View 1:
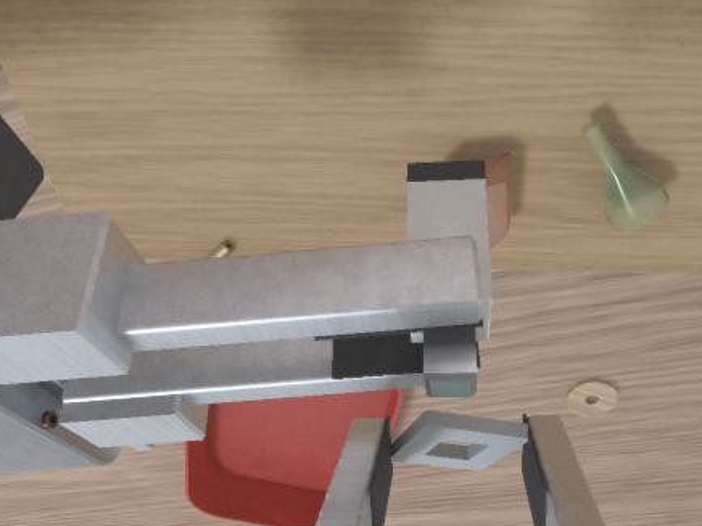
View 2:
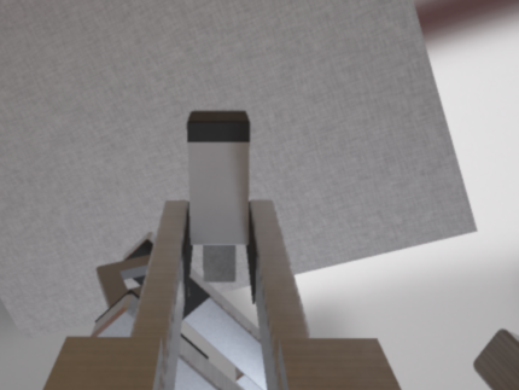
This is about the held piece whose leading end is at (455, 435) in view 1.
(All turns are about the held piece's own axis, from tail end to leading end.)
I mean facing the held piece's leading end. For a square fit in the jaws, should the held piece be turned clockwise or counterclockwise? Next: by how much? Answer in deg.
clockwise, 25°
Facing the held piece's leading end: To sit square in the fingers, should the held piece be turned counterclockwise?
no
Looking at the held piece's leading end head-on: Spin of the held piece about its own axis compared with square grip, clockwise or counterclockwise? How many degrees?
counterclockwise, 25°
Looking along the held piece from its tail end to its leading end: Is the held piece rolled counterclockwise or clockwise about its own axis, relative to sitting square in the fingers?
clockwise
